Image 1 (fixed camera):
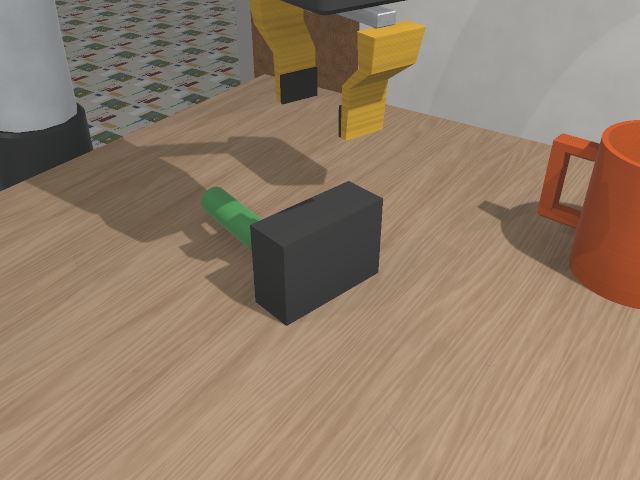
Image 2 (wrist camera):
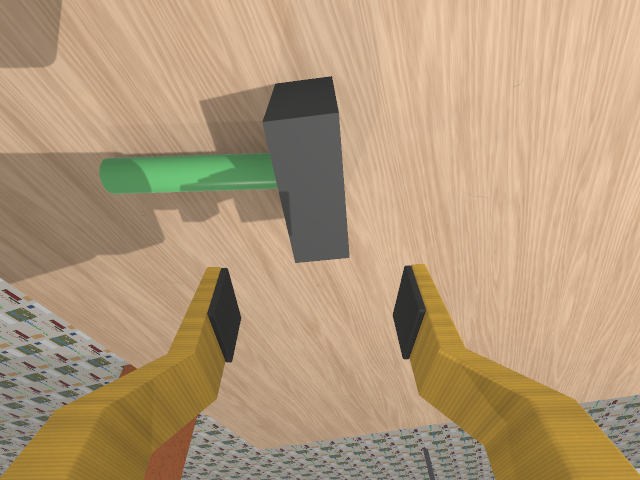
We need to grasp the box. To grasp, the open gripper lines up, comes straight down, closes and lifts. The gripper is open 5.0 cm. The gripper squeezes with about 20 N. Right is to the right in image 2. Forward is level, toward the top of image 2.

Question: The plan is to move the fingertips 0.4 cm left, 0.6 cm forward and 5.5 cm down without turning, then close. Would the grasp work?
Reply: No

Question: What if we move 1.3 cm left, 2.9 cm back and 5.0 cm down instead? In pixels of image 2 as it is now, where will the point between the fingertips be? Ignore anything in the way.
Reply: [288, 251]

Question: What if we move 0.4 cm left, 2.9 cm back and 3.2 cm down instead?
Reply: [306, 279]
